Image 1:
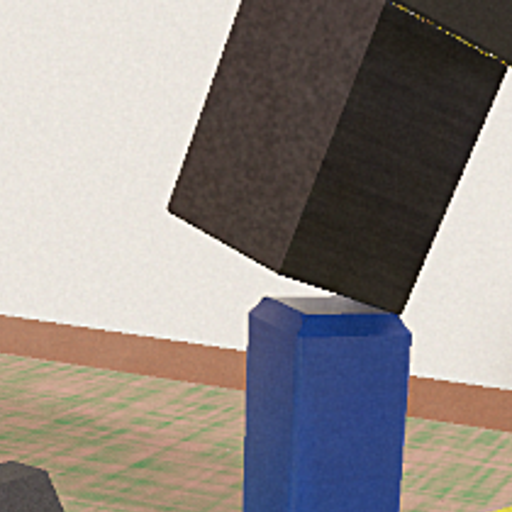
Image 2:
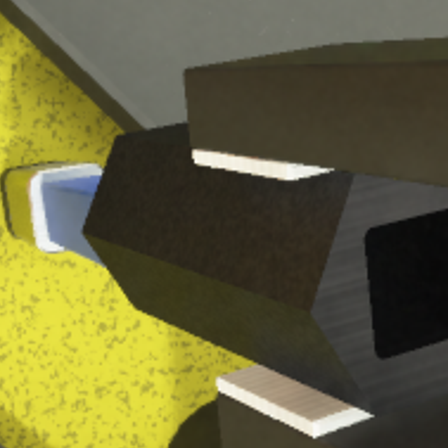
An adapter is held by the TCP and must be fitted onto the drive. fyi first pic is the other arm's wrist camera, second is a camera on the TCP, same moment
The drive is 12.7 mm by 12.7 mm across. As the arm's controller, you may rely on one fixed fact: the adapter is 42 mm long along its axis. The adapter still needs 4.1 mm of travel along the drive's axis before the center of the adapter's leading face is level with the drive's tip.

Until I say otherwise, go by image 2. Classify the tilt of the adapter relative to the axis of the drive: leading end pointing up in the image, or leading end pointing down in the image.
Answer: Up
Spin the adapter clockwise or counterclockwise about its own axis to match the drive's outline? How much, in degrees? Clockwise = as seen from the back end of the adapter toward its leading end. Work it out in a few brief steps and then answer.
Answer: Across its leading end, its midline runs from (157, 126) to (175, 297)
Matched to the drive, that would run from (157, 126) to (175, 297)
So it's rolled about 0°
=> 0 degrees
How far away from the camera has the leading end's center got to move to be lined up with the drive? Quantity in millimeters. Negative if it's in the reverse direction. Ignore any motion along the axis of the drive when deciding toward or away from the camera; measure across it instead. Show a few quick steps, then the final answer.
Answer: Image 2: leading end at (166, 212), drive at (180, 236)
Image 1: leading end at (291, 255), drive at (330, 304)
Let g be the gap along the axis, d the offset away from image 2's camera, and s the offset downward in image 2
s ≈ -2.9 mm
In image 2 it looks -2.4 mm out along the axis: 0.31 g + 0.95 d + 0.03 s = -2.4
In image 1 it looks 4.5 mm out along the axis: 0.98 g + 0.02 d - 0.18 s = 4.5
Solving: g = 4.1 mm, d = -3.8 mm
=> +3.8
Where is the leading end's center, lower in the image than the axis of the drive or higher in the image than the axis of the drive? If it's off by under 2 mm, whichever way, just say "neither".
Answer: Higher
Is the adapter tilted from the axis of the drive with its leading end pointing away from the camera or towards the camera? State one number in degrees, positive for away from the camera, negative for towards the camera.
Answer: -19
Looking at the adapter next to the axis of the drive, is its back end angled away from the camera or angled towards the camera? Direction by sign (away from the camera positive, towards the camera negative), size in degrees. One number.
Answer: +19
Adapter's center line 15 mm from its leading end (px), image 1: (349, 108)
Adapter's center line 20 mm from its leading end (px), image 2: (265, 239)
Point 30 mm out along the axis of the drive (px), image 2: (262, 258)
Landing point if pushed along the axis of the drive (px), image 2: (158, 210)
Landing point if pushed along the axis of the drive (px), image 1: (290, 297)
